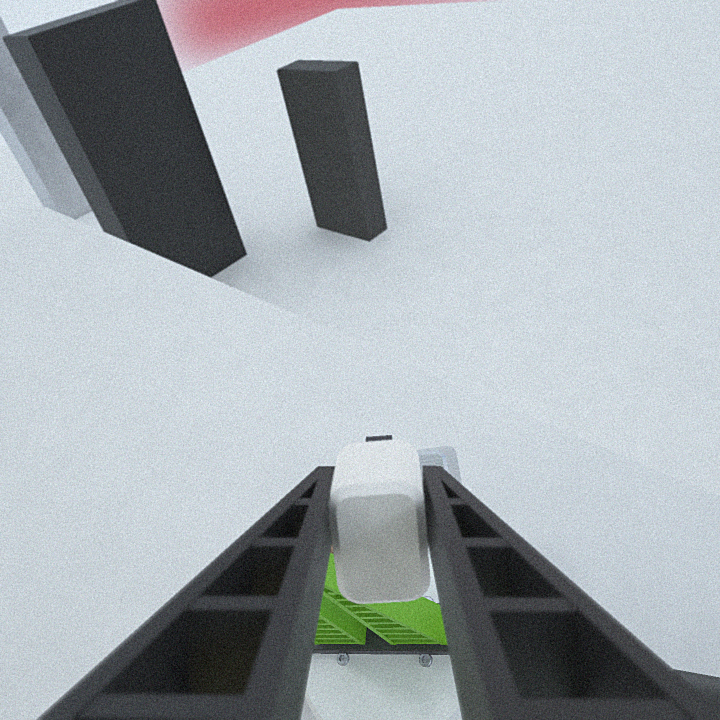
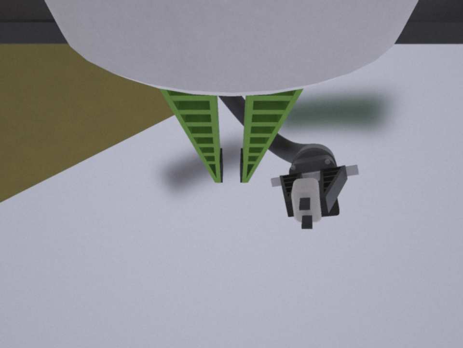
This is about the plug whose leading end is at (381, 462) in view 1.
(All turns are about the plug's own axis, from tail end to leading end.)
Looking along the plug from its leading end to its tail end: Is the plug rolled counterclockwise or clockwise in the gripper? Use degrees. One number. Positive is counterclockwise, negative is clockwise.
-5
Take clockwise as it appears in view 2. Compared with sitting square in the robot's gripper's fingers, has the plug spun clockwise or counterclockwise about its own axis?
clockwise
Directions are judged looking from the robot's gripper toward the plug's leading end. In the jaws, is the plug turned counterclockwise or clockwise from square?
counterclockwise
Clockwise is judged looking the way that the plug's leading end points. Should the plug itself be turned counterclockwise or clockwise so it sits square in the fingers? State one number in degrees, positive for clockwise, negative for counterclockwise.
+5
